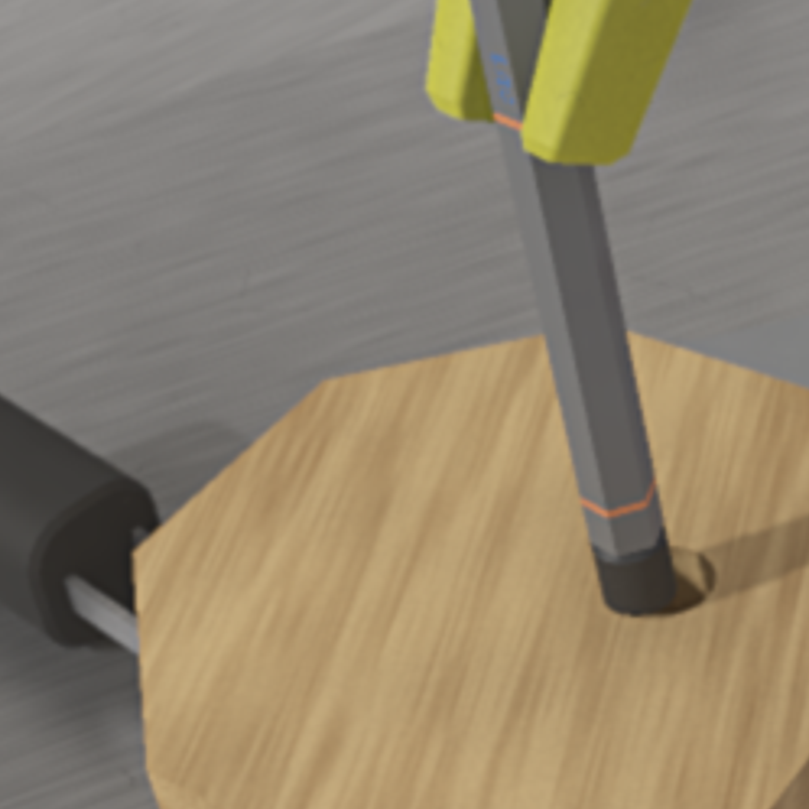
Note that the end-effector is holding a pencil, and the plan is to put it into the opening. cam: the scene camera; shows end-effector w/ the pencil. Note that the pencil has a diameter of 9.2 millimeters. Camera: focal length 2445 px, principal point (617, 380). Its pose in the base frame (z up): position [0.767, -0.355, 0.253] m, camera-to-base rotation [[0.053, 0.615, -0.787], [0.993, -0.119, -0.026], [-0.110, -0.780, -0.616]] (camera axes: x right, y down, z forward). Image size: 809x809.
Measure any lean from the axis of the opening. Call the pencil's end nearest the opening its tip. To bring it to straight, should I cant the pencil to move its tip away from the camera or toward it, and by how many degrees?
Tip away from the camera, 2°
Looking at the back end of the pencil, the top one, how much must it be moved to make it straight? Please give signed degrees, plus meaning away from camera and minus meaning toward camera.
-2°
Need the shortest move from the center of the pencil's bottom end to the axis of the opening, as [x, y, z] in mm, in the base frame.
[-2.7, 3.2, 0.0]
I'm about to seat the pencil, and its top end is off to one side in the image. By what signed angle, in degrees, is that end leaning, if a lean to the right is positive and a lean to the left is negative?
-3°
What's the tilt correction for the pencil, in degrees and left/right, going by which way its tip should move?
3° left
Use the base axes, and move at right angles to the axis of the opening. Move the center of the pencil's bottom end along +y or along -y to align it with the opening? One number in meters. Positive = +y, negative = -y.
+0.003
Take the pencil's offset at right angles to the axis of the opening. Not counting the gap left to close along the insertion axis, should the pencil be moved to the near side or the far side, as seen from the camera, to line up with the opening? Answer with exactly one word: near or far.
far
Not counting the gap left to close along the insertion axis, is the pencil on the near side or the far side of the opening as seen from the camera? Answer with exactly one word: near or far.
near
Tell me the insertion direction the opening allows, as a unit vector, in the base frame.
[0.00, 0.00, -1.00]
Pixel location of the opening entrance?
(666, 580)
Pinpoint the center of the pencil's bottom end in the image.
(641, 596)
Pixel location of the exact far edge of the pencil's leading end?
(638, 577)
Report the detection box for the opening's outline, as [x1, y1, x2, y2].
[615, 546, 716, 616]
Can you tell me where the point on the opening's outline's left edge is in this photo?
(616, 587)
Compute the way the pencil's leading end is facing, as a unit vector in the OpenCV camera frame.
[0.16, 0.80, 0.58]
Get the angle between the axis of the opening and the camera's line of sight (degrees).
47°
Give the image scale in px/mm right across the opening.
8.3
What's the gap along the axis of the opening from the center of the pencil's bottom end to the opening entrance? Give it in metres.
0.000 m
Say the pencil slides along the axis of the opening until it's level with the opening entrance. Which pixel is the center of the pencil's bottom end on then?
(641, 599)
